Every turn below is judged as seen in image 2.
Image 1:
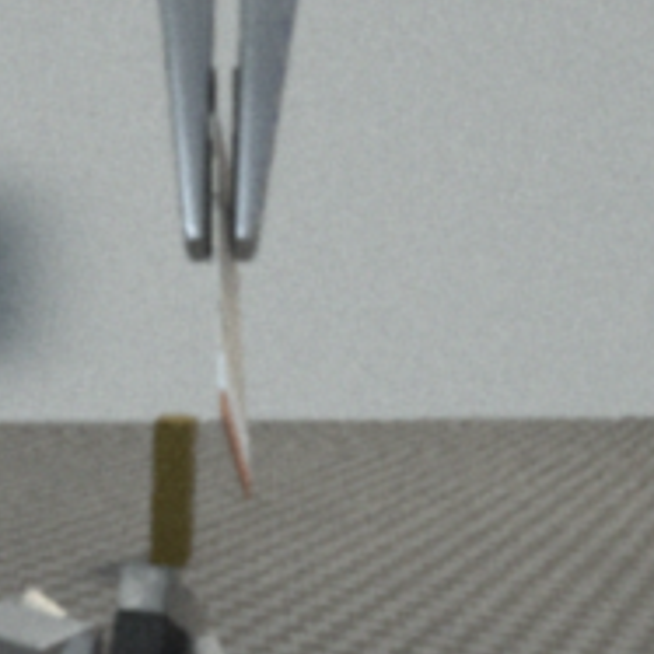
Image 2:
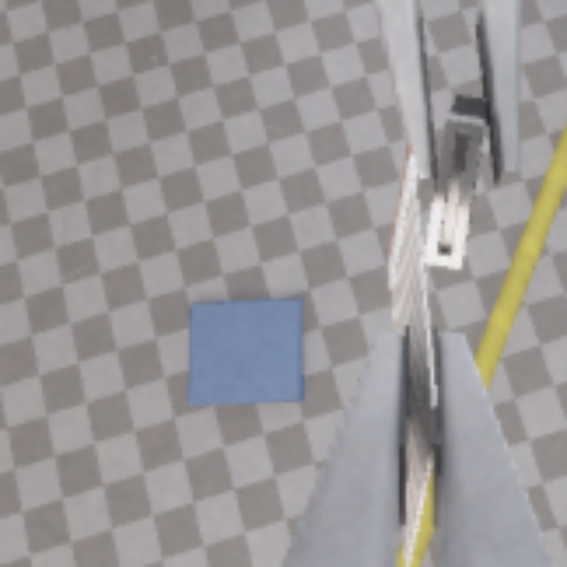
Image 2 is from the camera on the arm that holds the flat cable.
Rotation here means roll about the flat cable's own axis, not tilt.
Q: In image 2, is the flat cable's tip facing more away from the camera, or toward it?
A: Away
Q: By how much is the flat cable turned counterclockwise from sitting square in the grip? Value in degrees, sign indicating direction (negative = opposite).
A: -9
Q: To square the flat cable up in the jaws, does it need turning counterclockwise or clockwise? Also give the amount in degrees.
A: 9 deg counterclockwise
